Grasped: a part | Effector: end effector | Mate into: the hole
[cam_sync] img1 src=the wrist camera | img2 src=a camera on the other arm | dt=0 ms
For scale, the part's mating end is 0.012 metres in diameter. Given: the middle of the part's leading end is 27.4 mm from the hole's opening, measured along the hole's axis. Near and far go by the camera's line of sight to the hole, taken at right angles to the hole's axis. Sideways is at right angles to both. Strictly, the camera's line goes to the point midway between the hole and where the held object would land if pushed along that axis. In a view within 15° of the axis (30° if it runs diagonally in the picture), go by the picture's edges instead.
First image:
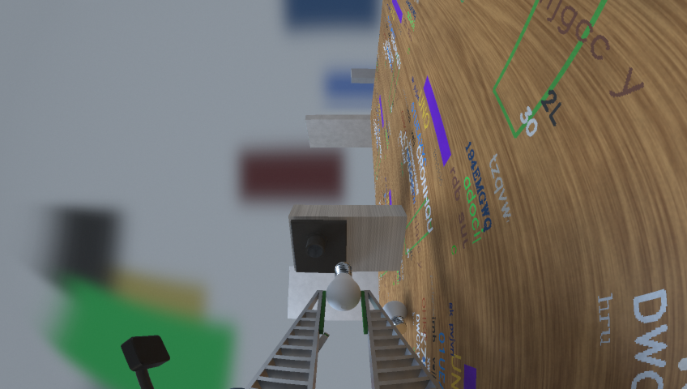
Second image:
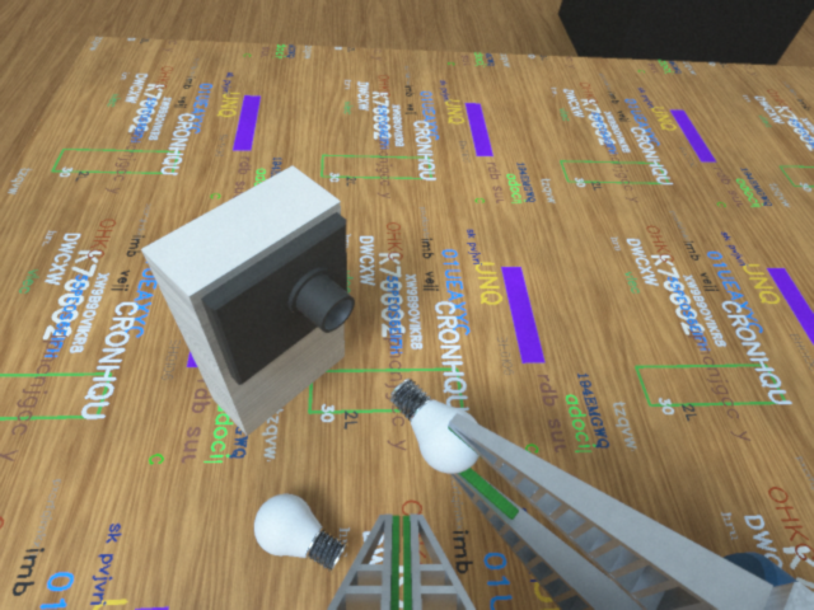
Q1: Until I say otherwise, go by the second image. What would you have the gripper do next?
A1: Tilt the part's back end 3.9° toward the top of the picture, pivoting on its leading end. Shift the part 5.5 mm toward the top of the picture and 23.3 mm toward the viewer. Then push it straight in.
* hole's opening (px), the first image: (314, 251)
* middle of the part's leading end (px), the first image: (343, 267)
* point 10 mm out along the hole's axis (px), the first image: (313, 258)
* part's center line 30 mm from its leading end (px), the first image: (343, 299)
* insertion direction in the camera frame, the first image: [0.01, -0.36, 0.93]
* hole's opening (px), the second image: (338, 314)
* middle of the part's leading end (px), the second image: (400, 389)
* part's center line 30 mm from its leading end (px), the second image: (459, 449)
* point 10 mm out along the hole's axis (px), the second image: (358, 332)
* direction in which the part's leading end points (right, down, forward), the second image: [-0.68, -0.62, 0.39]
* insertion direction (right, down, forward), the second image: [-0.73, -0.58, 0.36]
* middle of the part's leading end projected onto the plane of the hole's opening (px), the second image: (348, 343)
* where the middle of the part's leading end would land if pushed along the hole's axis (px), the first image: (343, 247)
